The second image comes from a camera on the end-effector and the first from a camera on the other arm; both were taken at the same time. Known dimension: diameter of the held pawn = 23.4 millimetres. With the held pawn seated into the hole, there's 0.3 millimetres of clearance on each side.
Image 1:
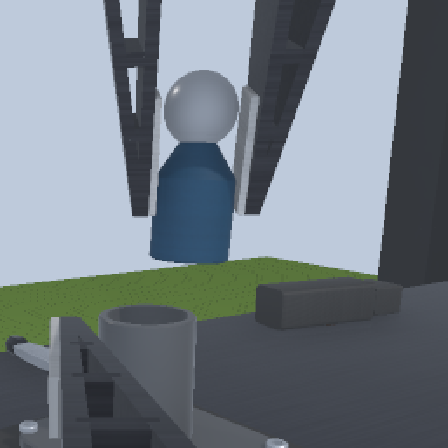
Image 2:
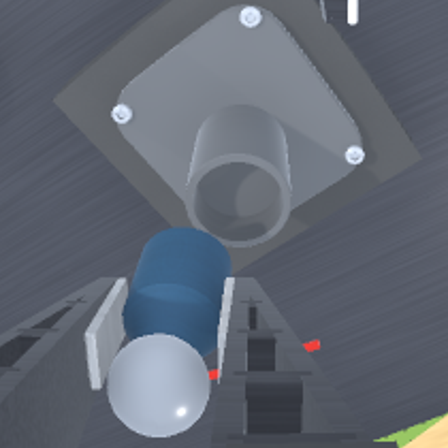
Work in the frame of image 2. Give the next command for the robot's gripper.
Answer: Swing the held pawn's rear end 3° right, pivoting on its leading end. Move the held pawn 11.6 mm right and 11.2 mm toward the camera. Then push it straight in.
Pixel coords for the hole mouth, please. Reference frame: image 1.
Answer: [147, 314]
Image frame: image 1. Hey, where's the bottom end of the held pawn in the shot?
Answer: [188, 258]
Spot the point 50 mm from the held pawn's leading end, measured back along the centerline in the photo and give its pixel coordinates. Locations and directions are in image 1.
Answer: [203, 81]
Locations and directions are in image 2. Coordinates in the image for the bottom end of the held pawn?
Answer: [186, 265]
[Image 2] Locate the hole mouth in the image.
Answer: [238, 203]
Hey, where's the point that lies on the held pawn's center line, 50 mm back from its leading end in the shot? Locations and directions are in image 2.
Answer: [152, 413]
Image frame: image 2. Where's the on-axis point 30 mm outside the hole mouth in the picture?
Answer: [235, 267]
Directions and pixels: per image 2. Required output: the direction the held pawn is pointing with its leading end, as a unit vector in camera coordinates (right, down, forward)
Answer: [0.05, -0.62, 0.79]
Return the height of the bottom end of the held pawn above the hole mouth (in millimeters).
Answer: 14.9 mm
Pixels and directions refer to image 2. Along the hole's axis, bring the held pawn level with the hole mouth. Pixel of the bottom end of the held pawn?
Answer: [191, 234]
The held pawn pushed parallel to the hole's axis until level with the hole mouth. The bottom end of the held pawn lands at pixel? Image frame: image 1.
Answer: [186, 306]
